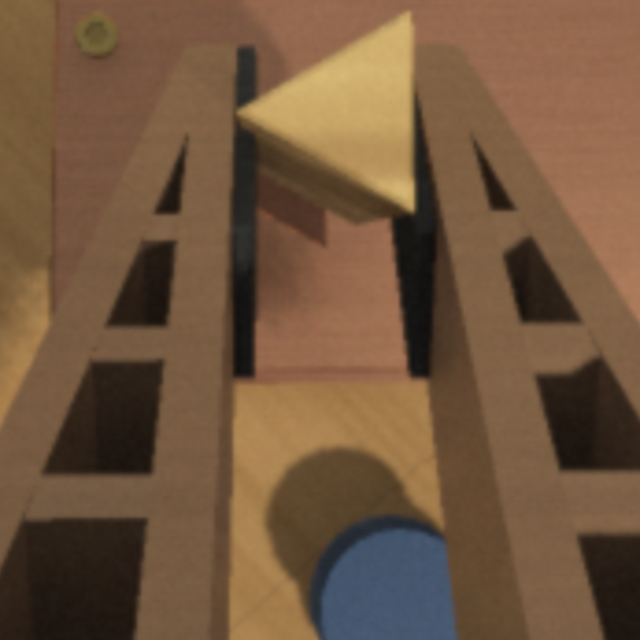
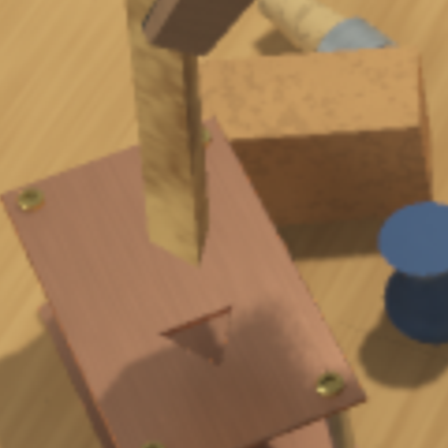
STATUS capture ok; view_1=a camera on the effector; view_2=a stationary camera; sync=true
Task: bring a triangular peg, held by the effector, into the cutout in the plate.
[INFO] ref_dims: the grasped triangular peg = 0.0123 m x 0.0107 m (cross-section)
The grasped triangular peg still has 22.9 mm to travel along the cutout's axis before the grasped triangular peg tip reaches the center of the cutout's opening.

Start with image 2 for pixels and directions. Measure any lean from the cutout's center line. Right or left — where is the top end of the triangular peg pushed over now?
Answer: It is pushed over to the right.

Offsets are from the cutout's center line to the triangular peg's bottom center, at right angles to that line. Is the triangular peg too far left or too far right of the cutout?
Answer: right

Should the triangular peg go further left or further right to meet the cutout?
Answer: left

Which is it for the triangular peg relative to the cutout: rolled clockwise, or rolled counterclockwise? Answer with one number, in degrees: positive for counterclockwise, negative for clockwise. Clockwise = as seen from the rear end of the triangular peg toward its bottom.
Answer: 0

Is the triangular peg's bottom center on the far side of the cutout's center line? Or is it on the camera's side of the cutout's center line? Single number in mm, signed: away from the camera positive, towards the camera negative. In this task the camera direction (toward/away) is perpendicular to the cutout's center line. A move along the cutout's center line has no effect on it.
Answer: 3.8

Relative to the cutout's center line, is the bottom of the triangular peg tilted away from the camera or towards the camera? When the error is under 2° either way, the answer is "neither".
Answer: neither

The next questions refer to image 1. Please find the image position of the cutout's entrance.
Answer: (288, 185)

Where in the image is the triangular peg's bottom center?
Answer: (322, 170)

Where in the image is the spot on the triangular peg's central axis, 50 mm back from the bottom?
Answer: (335, 145)

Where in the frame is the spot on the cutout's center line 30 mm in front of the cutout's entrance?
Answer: (290, 143)

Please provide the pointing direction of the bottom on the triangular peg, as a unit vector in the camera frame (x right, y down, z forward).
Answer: [0.00, 0.06, 1.00]

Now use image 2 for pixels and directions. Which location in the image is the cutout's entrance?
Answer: (203, 334)

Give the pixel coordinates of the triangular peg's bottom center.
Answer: (186, 245)

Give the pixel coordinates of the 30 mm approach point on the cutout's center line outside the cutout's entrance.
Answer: (177, 236)

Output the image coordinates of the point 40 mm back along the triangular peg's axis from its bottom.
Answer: (173, 96)

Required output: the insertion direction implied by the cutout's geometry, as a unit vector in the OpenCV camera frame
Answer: [0.00, 0.61, 0.79]

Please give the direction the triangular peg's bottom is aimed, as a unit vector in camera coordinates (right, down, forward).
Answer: [-0.11, 0.65, 0.75]

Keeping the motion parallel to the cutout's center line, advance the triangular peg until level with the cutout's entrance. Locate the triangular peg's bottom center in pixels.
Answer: (206, 319)

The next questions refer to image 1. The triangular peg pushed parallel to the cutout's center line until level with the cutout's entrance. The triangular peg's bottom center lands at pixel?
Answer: (317, 200)

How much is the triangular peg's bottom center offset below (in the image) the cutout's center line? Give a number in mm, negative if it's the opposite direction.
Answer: 1.8

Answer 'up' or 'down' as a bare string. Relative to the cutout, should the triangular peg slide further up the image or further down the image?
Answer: up

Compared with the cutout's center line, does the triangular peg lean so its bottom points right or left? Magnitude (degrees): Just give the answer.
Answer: 0°
